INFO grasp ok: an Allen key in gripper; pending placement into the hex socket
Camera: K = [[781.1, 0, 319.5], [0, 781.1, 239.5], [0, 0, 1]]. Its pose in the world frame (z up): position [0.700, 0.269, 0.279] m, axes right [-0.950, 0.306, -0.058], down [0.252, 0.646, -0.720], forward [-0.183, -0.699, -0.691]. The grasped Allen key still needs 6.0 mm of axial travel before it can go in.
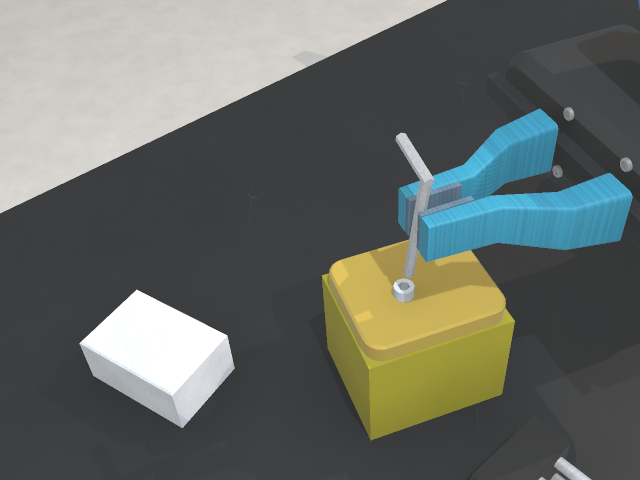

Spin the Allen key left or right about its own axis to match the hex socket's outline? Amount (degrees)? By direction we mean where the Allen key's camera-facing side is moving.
Can't tell exactly from this view: probably between 11.0 deg left and 20.0 deg right. I'd look again from closer, or from another side.

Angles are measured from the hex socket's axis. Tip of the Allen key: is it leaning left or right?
Left.

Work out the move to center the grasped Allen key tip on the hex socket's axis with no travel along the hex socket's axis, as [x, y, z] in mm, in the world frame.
[1.9, 0.2, 0.0]

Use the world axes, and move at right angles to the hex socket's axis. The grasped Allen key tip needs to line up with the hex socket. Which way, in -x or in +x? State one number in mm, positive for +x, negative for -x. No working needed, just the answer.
2

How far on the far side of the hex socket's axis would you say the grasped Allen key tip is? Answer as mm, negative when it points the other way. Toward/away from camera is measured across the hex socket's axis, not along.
1

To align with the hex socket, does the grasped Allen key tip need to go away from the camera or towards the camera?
Towards

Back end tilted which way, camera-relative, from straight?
Toward the camera.

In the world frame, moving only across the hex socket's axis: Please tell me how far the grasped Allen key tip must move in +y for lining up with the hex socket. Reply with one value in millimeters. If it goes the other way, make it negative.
0

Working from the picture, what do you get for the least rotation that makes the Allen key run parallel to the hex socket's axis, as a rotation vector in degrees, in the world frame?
[11, 0, 0]

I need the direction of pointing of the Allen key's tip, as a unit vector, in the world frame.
[0.01, -0.19, -0.98]

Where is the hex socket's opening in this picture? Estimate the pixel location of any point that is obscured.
(403, 286)

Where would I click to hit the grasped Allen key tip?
(408, 274)

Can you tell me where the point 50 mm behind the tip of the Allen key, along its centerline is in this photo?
(423, 192)

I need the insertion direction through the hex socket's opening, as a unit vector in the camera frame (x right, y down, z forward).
[0.06, 0.72, 0.69]

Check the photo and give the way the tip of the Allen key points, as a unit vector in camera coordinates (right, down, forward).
[-0.01, 0.58, 0.81]

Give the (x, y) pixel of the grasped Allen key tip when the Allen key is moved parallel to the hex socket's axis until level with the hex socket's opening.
(408, 284)
